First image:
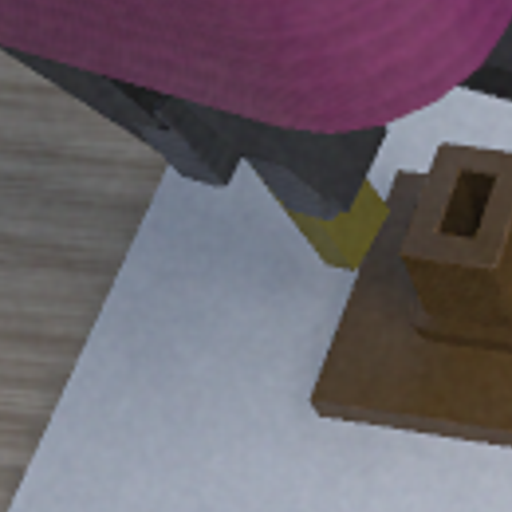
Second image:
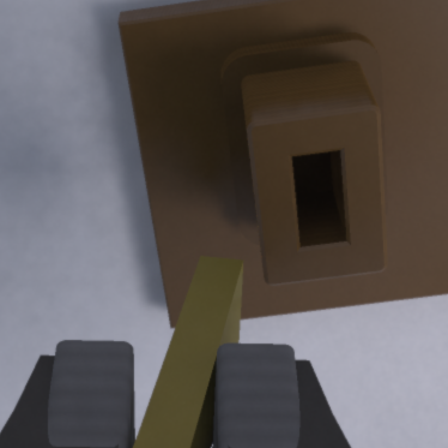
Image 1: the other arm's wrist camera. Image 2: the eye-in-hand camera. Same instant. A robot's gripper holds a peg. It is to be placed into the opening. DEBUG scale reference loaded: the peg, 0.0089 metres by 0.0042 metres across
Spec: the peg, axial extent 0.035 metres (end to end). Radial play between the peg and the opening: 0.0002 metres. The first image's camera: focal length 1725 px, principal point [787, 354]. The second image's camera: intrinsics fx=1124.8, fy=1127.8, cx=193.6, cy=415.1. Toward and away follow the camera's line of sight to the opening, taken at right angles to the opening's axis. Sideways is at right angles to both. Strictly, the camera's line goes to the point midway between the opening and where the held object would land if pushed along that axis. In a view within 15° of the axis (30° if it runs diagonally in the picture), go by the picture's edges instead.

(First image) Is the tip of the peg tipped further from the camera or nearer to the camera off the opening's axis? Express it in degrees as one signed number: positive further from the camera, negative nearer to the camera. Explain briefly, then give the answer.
Tip at [358, 237]
10 mm back along its center line: [321, 186]
If it were straight, that would be at [335, 188]
The difference has a component of 6.9 px further from the camera
At about 7.0 px/mm, that's 6.9 / 7.0 = 1.0 mm
Its back end leans asin(1.0 / 10) = 6° that way, so its tip points nearer to the camera
Answer: -6
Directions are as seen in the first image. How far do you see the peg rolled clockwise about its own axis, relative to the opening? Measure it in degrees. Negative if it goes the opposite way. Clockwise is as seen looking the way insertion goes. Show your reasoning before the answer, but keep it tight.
Across its tip, its midline runs from [340, 268] to [375, 207]
Matched to the opening, that would run from [346, 269] to [370, 207]
So it's rolled about 9° clockwise
Answer: 9
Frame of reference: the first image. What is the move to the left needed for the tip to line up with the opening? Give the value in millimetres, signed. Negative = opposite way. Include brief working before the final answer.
Tip at [358, 237], opening at [466, 202]
Gap along the axis ≈ 1.6 mm
Pushed straight in, it lands at [361, 245]
Its miss has a component of 113.5 px to the left
Scale that way ≈ 8.53 px/mm
Offset = 113.5 / 8.53 = 13.3 mm
Answer: -13.3
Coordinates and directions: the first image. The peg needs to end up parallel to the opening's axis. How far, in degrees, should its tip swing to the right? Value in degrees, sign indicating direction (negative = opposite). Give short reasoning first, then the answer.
Tip at [358, 237]
10 mm back along its center line: [321, 186]
If it were straight, that would be at [335, 188]
The difference has a component of 12.6 px to the left
At about 9.08 px/mm, that's 12.6 / 9.08 = 1.4 mm
Its back end leans asin(1.4 / 10) = 8° that way, so its tip points to the right
Answer: -8
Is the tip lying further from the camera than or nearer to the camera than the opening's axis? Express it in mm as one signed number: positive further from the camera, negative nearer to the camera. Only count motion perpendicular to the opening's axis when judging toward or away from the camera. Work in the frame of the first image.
-0.5
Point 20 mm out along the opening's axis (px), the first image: [429, 97]
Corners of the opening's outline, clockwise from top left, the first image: [459, 168], [495, 173], [473, 236], [437, 231]
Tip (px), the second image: [220, 298]
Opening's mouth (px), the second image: [320, 201]
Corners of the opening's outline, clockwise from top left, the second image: [291, 157], [340, 151], [347, 242], [300, 248]
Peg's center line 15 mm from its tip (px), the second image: [195, 381]
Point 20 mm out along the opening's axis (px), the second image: [344, 301]
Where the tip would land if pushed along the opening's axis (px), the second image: [220, 291]
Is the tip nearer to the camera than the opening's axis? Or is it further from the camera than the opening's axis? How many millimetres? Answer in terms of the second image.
7.9 mm further
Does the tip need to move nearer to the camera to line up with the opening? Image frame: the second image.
Yes
